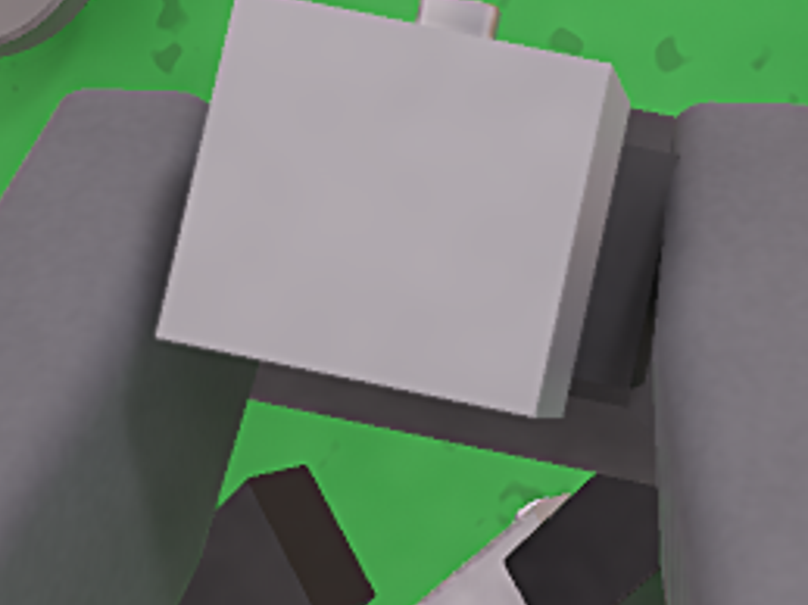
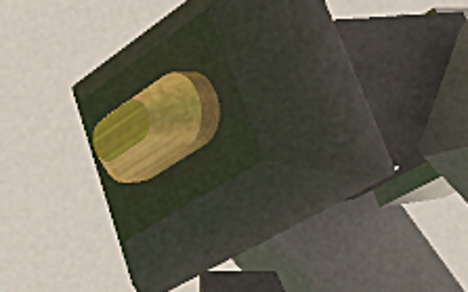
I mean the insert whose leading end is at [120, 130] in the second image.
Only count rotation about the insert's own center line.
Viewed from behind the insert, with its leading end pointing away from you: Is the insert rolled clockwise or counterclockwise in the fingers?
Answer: clockwise
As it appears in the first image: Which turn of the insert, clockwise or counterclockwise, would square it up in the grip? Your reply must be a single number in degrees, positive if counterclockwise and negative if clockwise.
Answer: 11
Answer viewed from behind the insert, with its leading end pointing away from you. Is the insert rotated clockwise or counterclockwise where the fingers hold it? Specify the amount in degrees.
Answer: 11 degrees clockwise
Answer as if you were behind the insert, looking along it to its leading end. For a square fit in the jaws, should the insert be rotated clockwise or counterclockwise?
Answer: counterclockwise
